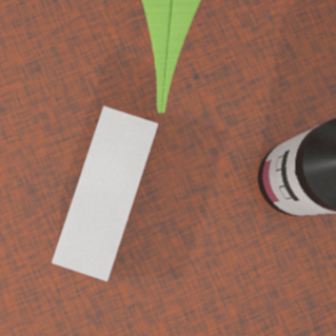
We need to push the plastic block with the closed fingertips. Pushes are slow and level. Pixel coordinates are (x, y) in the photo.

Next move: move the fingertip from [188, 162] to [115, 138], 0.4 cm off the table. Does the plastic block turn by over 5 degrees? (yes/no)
yes
